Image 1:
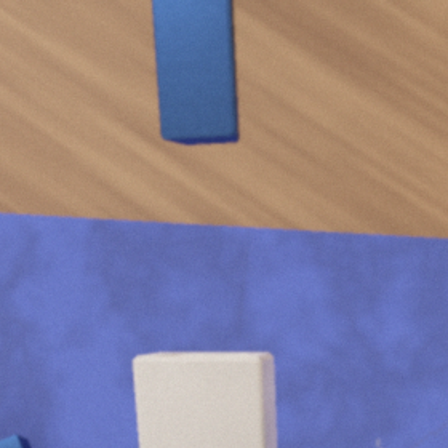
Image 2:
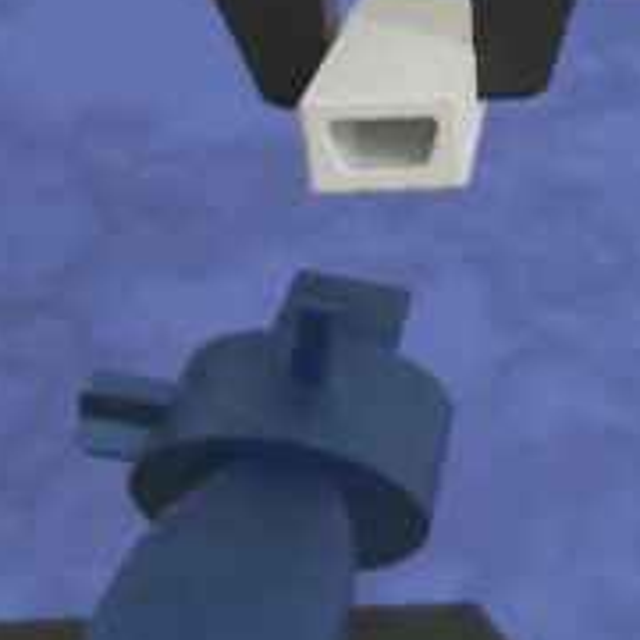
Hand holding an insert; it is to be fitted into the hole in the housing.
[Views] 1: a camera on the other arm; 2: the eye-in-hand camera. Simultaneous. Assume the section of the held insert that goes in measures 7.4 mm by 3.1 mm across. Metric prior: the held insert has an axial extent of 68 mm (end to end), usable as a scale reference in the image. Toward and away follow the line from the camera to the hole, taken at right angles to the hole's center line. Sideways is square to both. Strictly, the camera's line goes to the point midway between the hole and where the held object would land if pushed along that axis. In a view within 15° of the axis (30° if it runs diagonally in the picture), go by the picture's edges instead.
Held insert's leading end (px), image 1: (205, 140)
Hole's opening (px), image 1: (206, 354)
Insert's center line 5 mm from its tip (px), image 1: (201, 80)
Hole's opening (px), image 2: (383, 146)
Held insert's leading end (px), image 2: (353, 300)
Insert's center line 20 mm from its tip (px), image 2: (301, 445)
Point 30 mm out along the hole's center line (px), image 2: (318, 309)
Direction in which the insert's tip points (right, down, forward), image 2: [0.01, -0.52, 0.86]
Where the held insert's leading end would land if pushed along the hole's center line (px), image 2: (389, 200)
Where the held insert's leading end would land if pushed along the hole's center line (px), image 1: (216, 352)
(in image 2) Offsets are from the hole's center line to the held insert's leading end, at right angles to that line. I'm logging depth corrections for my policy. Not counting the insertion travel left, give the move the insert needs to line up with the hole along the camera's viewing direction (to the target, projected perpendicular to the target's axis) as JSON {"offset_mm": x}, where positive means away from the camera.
{"offset_mm": -4}
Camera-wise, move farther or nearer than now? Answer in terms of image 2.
Nearer
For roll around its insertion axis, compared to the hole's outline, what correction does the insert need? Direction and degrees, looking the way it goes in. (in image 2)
Counterclockwise 12.9°
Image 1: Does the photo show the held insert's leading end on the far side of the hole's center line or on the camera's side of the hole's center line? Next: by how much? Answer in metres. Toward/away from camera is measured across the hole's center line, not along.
Far side, 0.004 m
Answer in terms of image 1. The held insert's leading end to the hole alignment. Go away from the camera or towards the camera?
Towards
